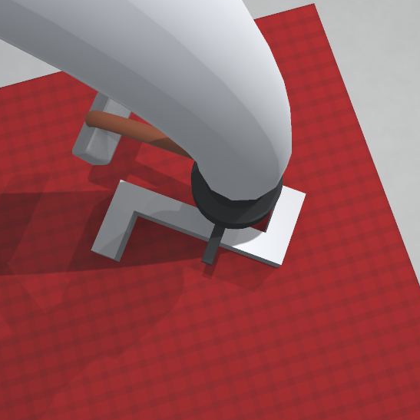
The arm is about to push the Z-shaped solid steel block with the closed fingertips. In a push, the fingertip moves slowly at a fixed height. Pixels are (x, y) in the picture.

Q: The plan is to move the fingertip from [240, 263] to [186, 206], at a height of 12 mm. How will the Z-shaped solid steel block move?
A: It slides, and turns counterclockwise by about 10° (seen from above).
